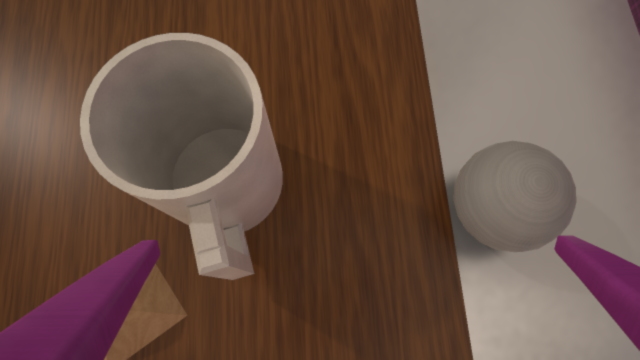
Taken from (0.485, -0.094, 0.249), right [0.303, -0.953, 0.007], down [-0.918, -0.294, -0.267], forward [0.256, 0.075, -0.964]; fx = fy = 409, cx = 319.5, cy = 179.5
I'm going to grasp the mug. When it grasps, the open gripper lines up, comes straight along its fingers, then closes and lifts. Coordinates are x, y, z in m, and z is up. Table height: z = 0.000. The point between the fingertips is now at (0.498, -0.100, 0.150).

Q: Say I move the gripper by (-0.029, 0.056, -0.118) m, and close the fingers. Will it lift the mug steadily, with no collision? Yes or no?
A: No
